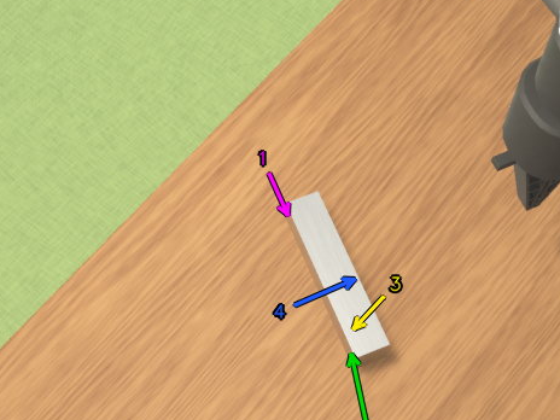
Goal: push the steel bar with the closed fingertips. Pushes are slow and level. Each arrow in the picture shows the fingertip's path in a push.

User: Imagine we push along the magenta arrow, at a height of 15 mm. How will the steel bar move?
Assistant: It slides along with almost no turn.
